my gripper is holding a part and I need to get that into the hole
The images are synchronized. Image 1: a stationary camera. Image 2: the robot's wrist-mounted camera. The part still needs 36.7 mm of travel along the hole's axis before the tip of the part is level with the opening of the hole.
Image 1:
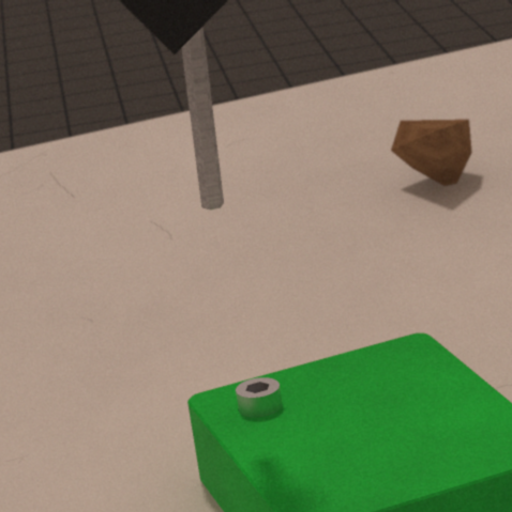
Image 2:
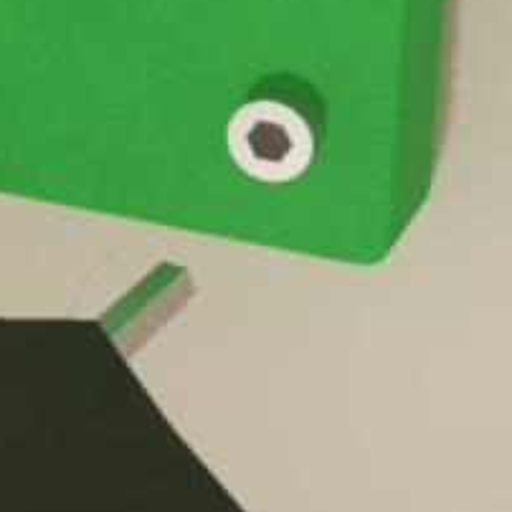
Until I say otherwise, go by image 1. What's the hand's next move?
Turn the part 4 degrees counterclockwise, as seen from its back end. Shift the part 3 mm right and 1 mm to the far side. Then guide it straight in.
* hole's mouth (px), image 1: x=257, y=387
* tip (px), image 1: x=213, y=206
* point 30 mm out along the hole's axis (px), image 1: x=235, y=237
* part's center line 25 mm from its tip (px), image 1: x=196, y=70
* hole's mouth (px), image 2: x=269, y=141
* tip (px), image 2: x=173, y=283
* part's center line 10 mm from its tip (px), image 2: x=126, y=326
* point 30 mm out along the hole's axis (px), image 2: x=162, y=247
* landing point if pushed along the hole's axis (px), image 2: x=303, y=146
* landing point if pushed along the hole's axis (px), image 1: x=240, y=392
